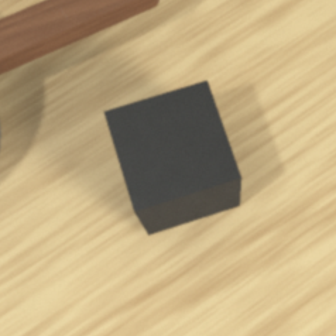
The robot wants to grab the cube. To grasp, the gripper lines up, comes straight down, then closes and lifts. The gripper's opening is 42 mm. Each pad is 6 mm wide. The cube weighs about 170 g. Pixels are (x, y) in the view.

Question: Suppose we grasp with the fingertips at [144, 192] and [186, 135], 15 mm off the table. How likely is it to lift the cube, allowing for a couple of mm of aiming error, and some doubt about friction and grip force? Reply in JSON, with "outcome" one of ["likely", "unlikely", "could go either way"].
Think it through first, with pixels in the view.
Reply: Way in: a finger hits the cube at [127, 167].
Answer: {"outcome": "unlikely"}
